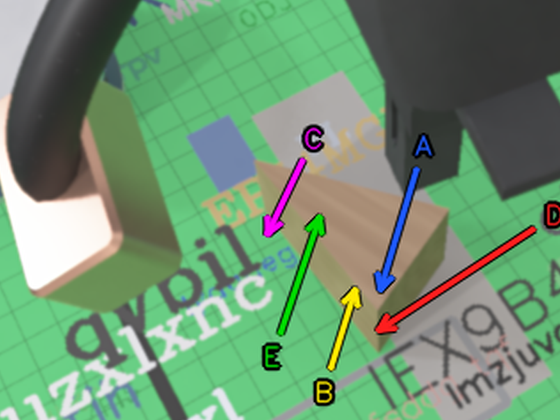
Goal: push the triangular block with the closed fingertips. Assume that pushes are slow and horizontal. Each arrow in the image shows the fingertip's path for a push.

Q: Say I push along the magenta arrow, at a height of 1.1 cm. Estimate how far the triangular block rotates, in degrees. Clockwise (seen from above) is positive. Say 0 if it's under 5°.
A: -32
